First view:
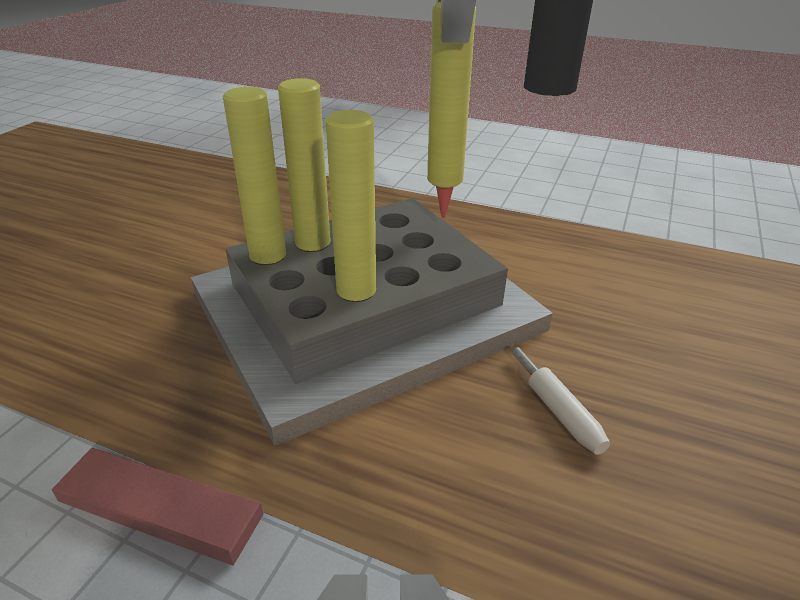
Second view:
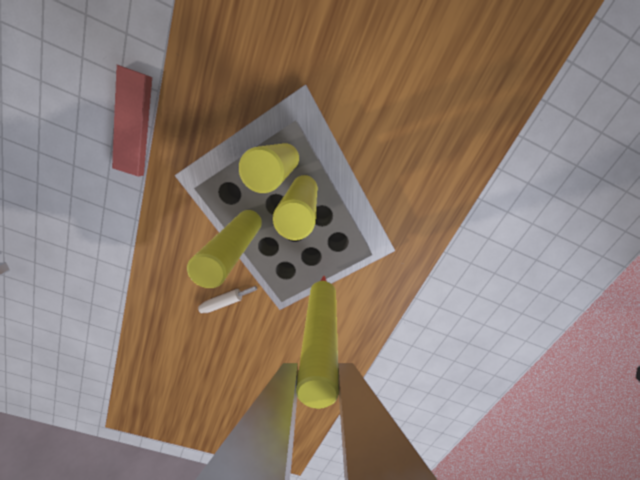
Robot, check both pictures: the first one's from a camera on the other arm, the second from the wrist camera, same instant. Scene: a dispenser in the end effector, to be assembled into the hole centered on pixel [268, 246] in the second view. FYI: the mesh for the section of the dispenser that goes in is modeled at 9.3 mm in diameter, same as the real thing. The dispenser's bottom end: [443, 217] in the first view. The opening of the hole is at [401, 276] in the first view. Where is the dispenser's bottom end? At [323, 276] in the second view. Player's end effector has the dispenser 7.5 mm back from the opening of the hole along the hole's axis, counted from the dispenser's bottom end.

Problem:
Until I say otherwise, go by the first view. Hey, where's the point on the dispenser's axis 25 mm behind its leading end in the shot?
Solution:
[445, 168]
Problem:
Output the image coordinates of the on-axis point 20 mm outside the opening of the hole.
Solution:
[402, 235]
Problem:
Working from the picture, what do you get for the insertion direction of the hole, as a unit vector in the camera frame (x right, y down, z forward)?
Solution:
[0.00, 0.80, 0.59]
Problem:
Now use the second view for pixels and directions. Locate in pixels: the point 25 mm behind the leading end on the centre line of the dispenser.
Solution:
[322, 296]
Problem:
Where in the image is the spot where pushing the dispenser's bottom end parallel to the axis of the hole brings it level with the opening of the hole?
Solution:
[323, 271]
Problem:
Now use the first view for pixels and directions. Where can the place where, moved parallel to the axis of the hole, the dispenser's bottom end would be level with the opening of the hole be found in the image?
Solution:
[442, 230]
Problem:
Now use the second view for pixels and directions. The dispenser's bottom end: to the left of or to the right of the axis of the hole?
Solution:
Right
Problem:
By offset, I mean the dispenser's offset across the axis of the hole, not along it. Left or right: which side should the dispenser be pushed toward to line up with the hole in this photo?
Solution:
left
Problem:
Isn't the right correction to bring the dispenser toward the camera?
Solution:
Yes
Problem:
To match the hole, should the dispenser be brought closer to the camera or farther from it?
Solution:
Closer
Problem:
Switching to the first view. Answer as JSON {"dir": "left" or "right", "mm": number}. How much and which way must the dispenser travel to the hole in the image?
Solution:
{"dir": "left", "mm": 18}
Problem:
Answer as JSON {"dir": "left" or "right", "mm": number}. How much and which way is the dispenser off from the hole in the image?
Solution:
{"dir": "right", "mm": 18}
